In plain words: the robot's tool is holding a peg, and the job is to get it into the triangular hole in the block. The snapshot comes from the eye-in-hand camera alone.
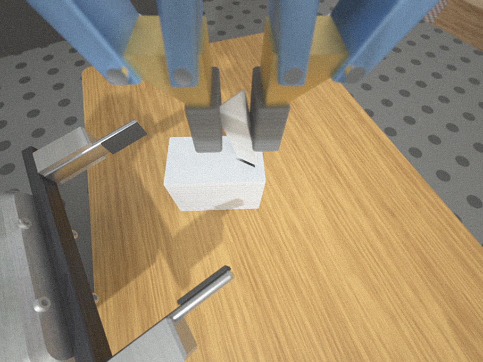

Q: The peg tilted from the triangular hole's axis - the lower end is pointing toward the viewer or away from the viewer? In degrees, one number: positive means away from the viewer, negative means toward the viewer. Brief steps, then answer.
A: Lower end at (250, 156)
50 mm back along its center line: (236, 112)
If it were straight, that would be at (259, 76)
The difference has a component of 31.1 px toward the viewer
At about 2.01 px/mm, that's 31.1 / 2.01 = 15.5 mm
Its upper end leans asin(15.5 / 50) = 18° that way, so its lower end points away from the viewer
Answer: 18
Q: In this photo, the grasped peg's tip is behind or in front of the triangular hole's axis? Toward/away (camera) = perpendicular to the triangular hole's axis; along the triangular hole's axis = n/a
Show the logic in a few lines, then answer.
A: Lower end at (250, 156), triangular hole at (248, 158)
Gap along the axis ≈ 5.1 mm
Pushed straight in, it lands at (250, 161)
Its miss has a component of 2.7 px toward the viewer
Scale that way ≈ 1.43 px/mm
Offset = 2.7 / 1.43 = 1.9 mm
Answer: In front
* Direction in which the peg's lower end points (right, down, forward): [0.14, 0.18, 0.97]
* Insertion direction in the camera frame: [-0.02, 0.47, 0.88]
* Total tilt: 20°
